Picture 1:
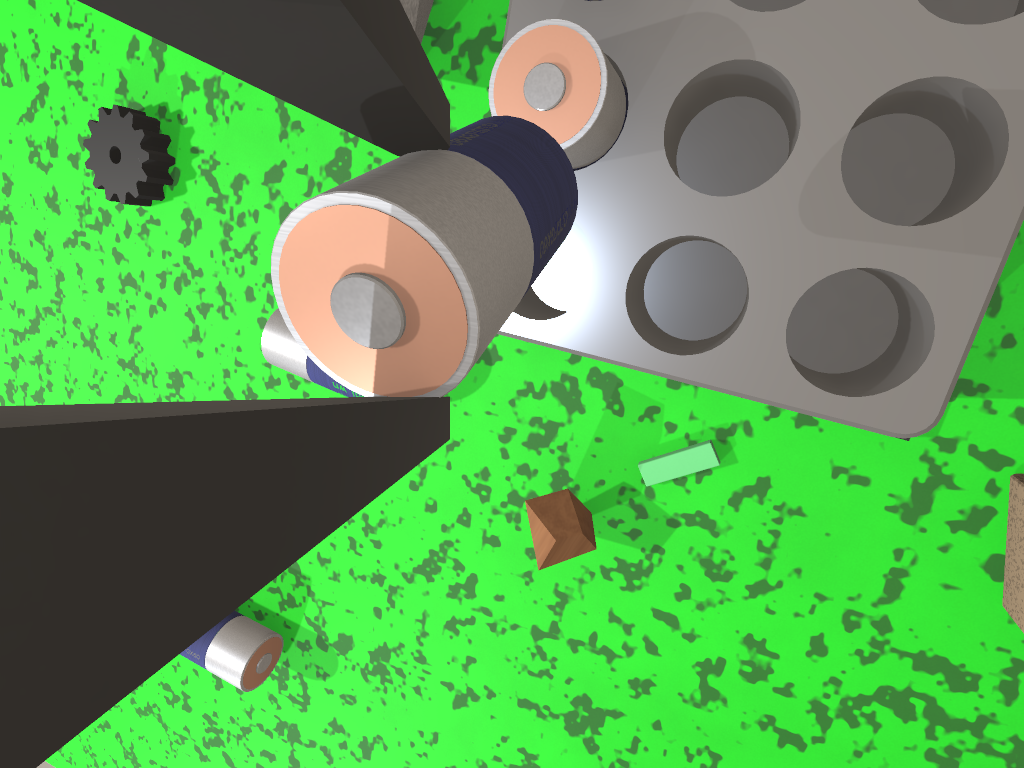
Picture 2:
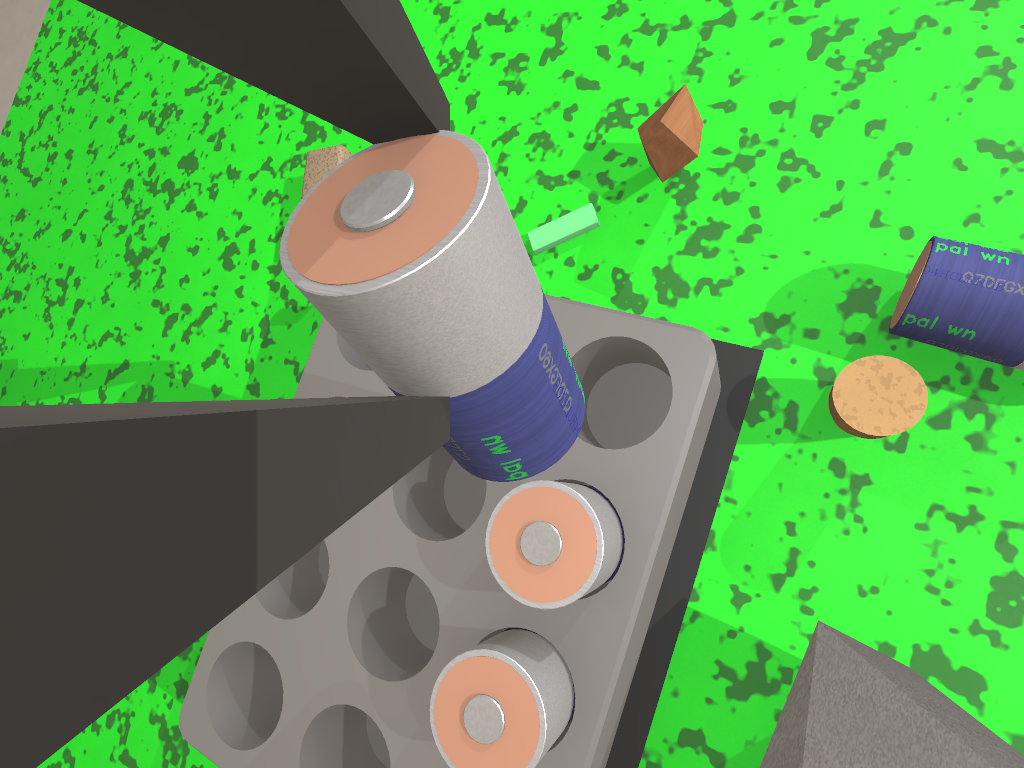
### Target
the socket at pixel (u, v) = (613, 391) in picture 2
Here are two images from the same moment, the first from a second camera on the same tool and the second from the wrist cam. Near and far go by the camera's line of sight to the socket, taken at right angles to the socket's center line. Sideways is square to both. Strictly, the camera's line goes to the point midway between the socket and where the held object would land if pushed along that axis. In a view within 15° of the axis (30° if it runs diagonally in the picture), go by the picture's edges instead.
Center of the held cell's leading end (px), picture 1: [506, 194]
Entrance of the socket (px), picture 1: [539, 265]
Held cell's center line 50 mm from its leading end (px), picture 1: [405, 280]
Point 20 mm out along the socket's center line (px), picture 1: [517, 265]
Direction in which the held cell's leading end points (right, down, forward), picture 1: [0.31, -0.53, 0.79]
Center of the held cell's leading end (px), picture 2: [513, 414]
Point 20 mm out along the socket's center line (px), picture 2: [598, 378]
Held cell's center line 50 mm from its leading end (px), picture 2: [414, 258]
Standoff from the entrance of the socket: 53.5 mm
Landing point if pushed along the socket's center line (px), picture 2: [575, 438]
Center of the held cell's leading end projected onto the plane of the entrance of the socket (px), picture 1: [570, 213]
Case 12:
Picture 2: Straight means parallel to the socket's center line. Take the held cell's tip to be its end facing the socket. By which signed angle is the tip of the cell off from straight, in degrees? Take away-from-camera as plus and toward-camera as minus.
-11°
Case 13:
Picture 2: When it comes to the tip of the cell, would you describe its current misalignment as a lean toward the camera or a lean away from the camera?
Toward
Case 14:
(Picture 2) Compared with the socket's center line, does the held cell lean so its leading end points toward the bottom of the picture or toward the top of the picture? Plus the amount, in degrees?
Down, 18°
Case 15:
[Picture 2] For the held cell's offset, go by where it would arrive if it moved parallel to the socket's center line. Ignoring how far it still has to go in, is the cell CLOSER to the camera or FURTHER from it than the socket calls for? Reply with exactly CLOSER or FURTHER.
FURTHER
